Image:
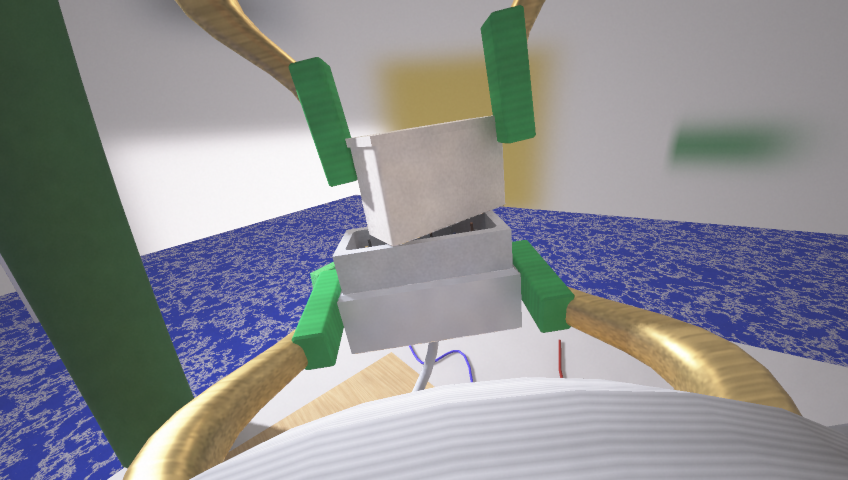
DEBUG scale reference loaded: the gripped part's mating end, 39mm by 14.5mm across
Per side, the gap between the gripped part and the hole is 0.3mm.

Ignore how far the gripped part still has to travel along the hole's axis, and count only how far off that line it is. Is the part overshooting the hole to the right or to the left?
right
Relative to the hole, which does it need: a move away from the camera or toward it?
toward
